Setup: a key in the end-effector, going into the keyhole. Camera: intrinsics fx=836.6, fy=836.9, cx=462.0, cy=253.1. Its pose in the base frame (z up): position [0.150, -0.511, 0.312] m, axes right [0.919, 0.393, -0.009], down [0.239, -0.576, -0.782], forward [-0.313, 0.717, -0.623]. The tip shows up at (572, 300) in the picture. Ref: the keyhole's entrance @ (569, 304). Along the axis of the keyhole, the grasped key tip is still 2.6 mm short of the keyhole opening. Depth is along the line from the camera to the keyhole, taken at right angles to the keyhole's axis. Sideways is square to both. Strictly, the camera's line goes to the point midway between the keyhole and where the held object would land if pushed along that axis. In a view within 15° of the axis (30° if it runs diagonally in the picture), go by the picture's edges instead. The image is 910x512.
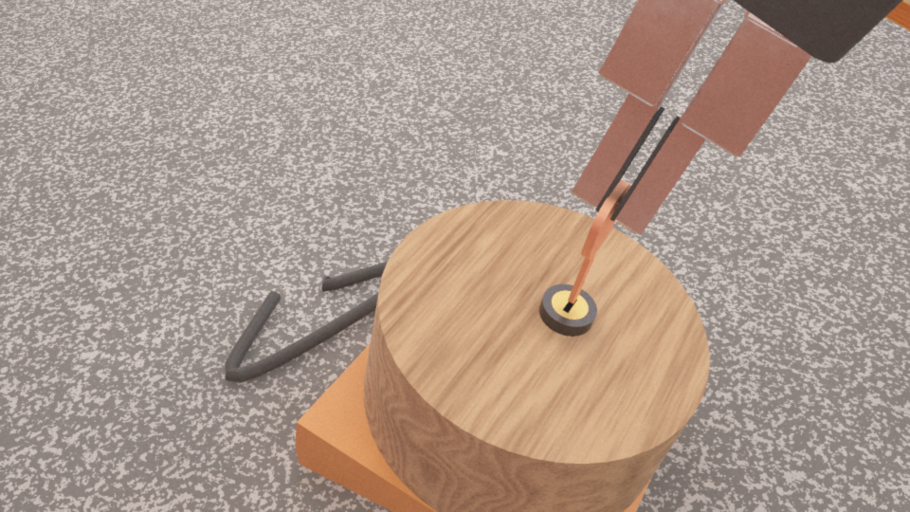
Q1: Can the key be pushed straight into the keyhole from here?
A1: Yes. It's lined up and straight, so push it straight in.

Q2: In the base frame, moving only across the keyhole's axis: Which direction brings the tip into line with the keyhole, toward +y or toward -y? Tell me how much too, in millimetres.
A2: -y, 0.1 mm

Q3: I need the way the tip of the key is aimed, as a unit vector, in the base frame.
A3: [-0.22, 0.03, -0.98]

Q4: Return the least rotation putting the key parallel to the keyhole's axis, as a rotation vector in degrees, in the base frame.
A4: [0, 0, 0]

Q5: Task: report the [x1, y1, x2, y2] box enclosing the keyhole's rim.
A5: [562, 296, 577, 313]

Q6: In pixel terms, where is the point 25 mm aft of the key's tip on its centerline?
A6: (591, 254)

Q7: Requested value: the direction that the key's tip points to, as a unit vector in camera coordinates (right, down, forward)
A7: [-0.18, 0.70, 0.70]

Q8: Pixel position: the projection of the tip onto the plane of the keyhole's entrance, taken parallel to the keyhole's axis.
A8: (570, 305)

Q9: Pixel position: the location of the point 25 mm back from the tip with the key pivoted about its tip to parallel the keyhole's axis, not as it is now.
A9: (591, 254)
